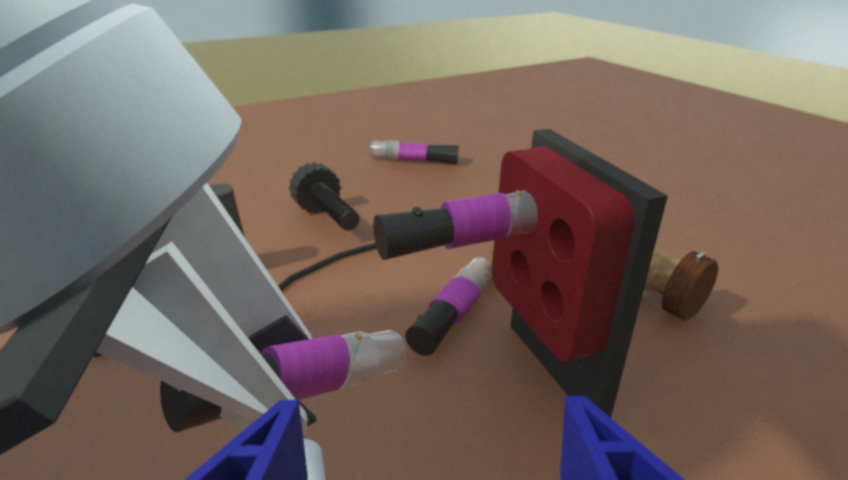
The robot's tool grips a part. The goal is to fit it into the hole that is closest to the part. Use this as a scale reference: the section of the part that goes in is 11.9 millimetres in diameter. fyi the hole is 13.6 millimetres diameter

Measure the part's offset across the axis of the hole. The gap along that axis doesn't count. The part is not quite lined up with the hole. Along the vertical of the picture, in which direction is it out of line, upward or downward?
Downward
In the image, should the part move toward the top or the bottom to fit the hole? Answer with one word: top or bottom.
top
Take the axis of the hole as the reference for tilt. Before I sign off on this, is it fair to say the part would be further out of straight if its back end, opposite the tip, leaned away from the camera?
No
